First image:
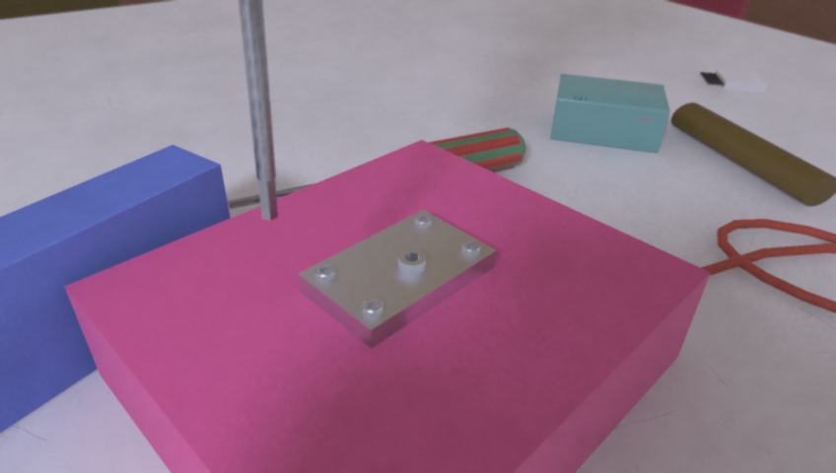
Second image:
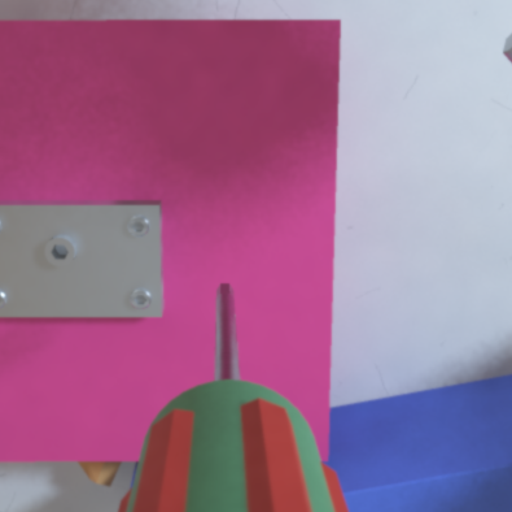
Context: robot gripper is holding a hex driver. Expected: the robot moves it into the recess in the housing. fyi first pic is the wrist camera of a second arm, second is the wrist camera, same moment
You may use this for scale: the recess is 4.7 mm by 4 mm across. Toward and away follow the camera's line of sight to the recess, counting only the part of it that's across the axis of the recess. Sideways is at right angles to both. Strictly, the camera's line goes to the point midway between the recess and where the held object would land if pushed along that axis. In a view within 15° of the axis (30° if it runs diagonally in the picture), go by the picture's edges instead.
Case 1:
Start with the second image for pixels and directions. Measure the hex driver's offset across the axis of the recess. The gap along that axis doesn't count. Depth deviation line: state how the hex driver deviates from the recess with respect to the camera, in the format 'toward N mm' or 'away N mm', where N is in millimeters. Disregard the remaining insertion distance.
toward 18 mm
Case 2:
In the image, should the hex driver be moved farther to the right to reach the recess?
No
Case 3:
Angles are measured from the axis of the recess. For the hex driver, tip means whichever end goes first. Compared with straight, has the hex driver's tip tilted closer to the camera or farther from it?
Farther from the camera.
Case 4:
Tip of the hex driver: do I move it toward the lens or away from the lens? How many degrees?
Toward the lens, 5°
